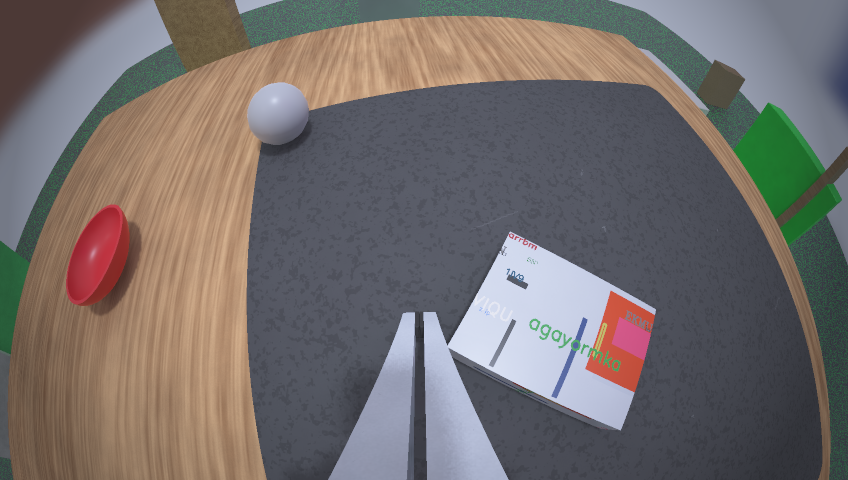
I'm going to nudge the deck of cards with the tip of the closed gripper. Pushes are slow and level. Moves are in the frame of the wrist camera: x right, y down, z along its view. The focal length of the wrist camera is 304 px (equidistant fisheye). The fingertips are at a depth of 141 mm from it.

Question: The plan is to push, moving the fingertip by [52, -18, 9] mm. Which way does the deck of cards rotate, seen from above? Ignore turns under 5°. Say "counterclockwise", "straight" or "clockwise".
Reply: clockwise

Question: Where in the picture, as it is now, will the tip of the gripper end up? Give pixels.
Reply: [521, 276]

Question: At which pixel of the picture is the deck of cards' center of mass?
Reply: [561, 333]
